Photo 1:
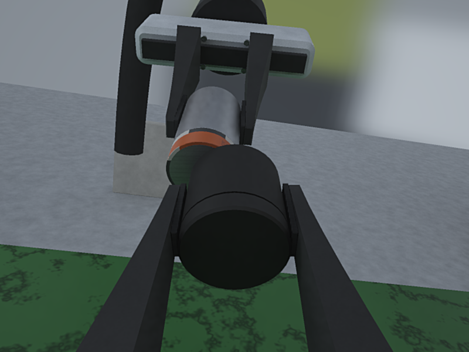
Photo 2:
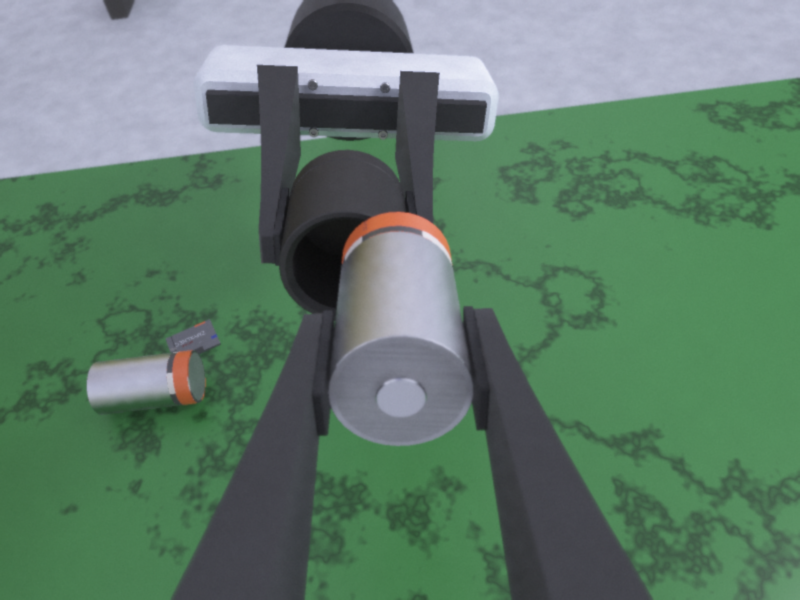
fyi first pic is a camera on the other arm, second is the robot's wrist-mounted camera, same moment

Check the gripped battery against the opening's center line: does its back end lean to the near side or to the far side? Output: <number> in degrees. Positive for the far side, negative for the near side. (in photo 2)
-3
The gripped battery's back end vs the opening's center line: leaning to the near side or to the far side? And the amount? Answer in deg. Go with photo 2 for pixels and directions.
near side, 3°
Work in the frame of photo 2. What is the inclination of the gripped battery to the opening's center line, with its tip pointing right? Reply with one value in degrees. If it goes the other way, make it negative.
2
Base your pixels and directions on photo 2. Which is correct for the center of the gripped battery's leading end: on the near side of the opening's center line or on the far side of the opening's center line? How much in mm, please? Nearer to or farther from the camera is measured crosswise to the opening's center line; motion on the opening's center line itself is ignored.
near side, 4 mm
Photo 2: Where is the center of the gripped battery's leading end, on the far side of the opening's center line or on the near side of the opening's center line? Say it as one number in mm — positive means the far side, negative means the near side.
-4
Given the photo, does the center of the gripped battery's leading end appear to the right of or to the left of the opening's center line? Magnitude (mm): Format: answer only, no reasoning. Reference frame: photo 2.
right, 15 mm
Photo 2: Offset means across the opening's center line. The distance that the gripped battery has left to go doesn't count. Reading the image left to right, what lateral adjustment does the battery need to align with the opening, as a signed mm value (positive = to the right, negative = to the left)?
-15 mm
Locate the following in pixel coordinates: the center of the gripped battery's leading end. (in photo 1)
(201, 172)
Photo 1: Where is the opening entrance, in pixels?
(234, 183)
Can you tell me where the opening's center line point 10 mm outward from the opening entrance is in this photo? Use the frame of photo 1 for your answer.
(234, 171)
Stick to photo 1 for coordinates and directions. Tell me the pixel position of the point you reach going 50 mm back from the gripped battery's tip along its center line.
(211, 121)
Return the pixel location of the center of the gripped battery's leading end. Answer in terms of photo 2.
(396, 260)
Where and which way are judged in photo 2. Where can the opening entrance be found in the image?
(346, 270)
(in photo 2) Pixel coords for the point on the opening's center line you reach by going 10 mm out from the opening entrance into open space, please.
(346, 289)
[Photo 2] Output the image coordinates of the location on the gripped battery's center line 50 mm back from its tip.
(400, 364)
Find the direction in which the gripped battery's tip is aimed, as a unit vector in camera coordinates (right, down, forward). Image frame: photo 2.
[-0.02, -0.55, 0.84]
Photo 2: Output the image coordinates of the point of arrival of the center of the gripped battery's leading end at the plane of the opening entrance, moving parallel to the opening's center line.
(396, 257)
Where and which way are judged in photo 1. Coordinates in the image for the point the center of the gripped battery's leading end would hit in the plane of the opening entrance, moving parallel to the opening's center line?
(201, 174)
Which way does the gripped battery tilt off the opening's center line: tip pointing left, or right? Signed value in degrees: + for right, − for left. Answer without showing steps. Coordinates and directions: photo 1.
-2
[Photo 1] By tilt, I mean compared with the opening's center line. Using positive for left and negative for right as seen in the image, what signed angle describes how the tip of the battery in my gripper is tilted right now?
2°
